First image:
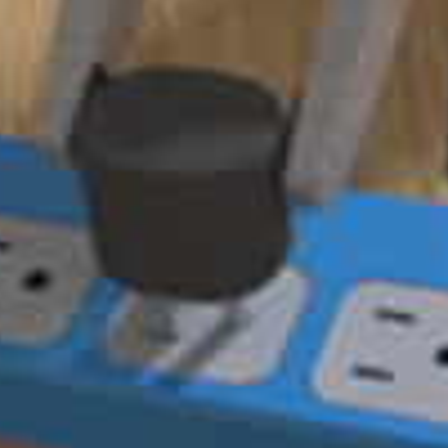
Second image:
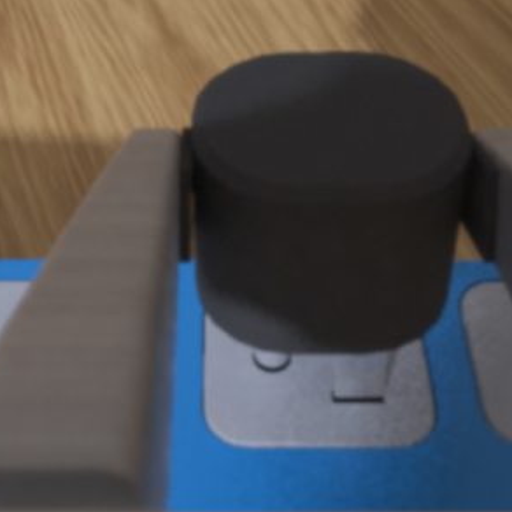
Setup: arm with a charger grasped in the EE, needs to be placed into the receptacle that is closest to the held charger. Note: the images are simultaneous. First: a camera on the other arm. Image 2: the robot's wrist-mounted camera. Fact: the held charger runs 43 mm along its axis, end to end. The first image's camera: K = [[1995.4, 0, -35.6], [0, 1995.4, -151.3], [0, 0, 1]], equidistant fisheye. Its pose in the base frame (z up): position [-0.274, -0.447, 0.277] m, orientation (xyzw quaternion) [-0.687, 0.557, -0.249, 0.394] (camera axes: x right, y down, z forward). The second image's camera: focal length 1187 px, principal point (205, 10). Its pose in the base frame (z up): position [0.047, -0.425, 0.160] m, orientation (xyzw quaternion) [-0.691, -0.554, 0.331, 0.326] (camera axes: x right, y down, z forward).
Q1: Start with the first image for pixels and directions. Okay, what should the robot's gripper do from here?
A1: It's lined up and straight, so guide it straight in.
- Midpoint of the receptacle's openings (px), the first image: (203, 312)
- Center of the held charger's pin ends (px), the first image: (202, 312)
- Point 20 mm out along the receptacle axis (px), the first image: (190, 226)
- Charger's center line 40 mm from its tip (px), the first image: (178, 131)
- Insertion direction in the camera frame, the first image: [0.18, 0.83, 0.53]
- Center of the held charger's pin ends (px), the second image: (315, 354)
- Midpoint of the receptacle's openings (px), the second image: (315, 357)
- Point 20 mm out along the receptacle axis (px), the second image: (322, 253)
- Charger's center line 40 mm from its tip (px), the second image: (328, 132)
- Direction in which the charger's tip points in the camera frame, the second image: [0.01, 0.82, 0.58]
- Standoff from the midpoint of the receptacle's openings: 0.2 mm
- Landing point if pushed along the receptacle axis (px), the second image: (315, 355)
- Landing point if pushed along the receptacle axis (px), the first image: (203, 313)
